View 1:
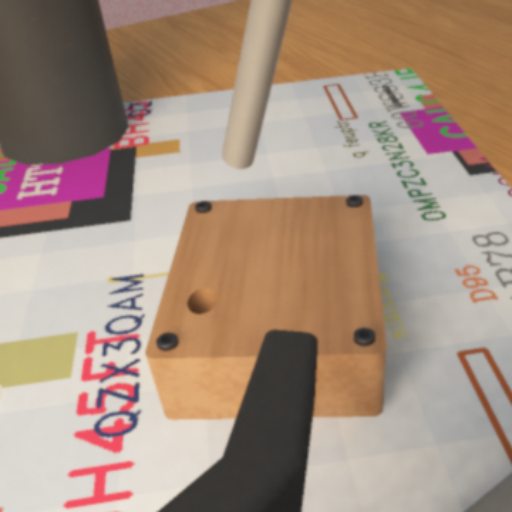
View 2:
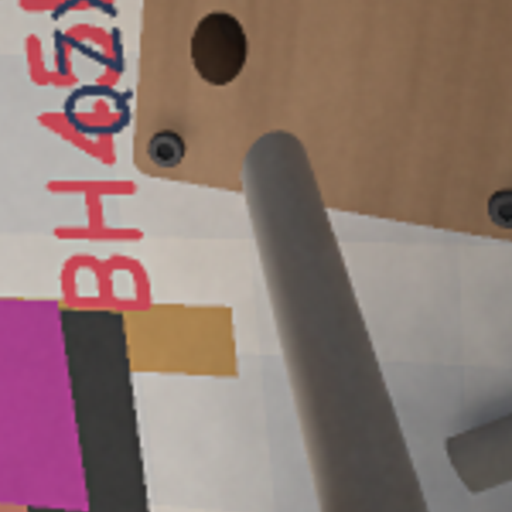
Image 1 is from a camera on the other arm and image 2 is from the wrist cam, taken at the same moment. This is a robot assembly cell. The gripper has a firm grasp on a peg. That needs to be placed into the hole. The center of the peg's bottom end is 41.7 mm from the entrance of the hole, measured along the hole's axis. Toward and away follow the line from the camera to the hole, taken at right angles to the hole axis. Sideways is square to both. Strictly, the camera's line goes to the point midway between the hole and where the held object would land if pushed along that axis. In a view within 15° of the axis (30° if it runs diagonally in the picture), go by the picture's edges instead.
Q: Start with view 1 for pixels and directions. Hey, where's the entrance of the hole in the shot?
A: (202, 300)

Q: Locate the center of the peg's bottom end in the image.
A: (238, 155)

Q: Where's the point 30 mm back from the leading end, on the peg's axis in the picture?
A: (266, 25)

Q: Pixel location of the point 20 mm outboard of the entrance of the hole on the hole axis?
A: (189, 240)

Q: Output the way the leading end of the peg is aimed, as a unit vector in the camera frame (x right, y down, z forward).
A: [-0.26, 0.64, 0.73]

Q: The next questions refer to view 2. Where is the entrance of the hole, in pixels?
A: (218, 48)

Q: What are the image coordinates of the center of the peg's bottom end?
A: (274, 171)

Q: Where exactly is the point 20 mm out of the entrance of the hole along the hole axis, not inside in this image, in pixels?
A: (188, 96)

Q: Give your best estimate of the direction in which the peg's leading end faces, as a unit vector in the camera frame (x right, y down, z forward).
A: [-0.01, -0.44, 0.90]

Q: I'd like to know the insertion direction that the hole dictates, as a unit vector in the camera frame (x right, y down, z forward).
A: [0.30, -0.33, 0.89]

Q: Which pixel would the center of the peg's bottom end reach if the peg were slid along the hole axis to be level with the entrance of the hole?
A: (322, 54)

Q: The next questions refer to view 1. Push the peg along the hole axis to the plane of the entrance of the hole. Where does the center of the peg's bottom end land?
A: (256, 295)

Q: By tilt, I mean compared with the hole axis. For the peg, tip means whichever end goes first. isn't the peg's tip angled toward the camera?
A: no

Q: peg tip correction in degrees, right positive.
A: 17

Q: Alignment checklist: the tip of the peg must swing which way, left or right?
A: right

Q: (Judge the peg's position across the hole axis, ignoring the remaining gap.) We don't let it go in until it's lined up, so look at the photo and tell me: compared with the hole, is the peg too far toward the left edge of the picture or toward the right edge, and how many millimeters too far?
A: Toward the right edge, 15 mm
